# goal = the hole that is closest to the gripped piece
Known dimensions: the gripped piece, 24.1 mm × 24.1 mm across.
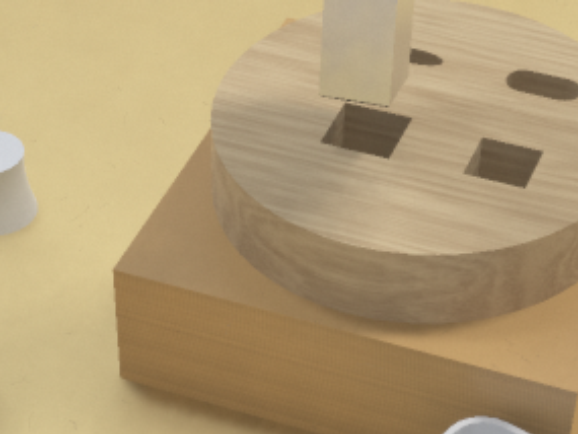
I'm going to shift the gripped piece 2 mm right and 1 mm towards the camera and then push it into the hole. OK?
Not yet. Tilt the gripped piece's top 10 degrees towards the camera, pivoting on its lower end. Twist it 3 degrees clockwise, as seen from its top. Then make that move, and push it straight in.
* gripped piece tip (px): (363, 88)
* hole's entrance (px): (366, 130)
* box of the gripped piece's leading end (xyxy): [322, 70, 404, 107]
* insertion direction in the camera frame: [0.01, 0.65, 0.76]
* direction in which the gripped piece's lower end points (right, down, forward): [-0.01, 0.77, 0.63]
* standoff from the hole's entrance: 16 mm
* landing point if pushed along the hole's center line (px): (361, 129)
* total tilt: 11 degrees
